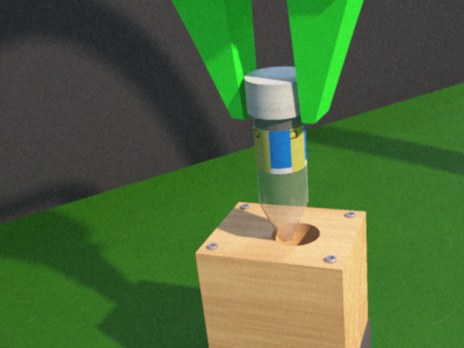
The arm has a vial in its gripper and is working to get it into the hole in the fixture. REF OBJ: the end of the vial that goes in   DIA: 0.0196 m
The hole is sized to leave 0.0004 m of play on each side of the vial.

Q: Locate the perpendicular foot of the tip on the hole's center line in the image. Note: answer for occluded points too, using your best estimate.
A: [295, 233]
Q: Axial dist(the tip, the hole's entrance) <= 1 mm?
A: yes
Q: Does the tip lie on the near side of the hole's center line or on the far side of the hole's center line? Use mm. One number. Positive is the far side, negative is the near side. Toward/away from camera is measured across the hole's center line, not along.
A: -4.0
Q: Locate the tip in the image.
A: [285, 238]
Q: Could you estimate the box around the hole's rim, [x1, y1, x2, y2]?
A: [271, 222, 320, 246]
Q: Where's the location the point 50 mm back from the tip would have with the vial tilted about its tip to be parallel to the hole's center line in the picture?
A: [276, 123]
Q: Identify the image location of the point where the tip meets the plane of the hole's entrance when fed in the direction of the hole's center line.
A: [285, 239]
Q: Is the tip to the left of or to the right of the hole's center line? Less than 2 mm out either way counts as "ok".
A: left
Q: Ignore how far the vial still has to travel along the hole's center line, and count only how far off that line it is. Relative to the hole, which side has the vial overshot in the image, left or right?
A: Left
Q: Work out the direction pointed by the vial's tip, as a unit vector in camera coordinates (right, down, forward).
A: [0.09, 0.90, 0.42]
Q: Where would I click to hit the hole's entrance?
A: [295, 234]
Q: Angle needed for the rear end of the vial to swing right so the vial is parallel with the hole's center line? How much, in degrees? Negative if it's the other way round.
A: -1.0
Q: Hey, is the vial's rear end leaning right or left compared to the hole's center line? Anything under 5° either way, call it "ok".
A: ok
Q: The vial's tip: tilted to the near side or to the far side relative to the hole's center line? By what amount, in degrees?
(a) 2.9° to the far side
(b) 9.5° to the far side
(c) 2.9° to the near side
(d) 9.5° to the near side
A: a
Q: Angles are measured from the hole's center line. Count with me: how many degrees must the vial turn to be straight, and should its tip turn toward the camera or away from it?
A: 2.9 degrees, toward the camera.
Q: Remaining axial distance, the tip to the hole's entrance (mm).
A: 0.3 mm
